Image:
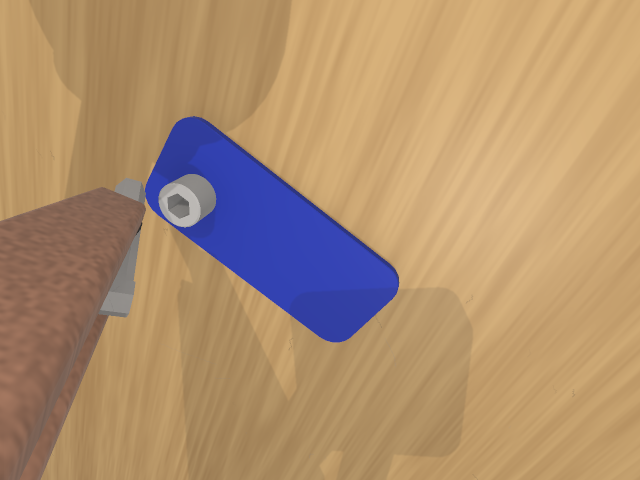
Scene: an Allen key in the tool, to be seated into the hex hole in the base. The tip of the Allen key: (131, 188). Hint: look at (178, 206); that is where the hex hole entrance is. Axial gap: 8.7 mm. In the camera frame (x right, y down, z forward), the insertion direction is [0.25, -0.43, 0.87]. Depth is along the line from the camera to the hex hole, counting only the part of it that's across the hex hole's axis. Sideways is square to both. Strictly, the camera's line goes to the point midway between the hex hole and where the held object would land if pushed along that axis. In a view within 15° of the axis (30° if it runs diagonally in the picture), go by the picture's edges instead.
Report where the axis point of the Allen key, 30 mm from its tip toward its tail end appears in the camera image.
(115, 271)
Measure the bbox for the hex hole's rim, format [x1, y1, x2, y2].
[167, 193, 189, 218]
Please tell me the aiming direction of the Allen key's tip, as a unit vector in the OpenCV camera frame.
[-0.24, -0.62, 0.75]
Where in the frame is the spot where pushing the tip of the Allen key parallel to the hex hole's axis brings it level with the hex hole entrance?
(153, 178)
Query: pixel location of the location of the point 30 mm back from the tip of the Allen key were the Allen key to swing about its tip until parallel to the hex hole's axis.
(21, 241)
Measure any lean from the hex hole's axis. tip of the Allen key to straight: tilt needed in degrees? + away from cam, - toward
-20°
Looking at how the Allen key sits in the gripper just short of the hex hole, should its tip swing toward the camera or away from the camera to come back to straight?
Its tip should swing 20° toward the camera.
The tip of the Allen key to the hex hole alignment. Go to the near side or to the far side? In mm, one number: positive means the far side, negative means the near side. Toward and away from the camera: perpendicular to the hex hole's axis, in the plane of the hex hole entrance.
-2.1
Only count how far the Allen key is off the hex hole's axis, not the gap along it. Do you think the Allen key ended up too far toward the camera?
No
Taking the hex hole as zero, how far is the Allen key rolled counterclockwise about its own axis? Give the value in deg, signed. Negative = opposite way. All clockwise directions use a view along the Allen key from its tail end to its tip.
8
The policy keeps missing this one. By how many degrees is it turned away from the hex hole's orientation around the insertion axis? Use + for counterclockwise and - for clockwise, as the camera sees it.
8°
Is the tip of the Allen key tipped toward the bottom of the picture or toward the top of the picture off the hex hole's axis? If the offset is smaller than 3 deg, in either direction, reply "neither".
Up
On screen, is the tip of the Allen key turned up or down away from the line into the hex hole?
up
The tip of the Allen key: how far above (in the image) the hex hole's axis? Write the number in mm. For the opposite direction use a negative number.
9.2
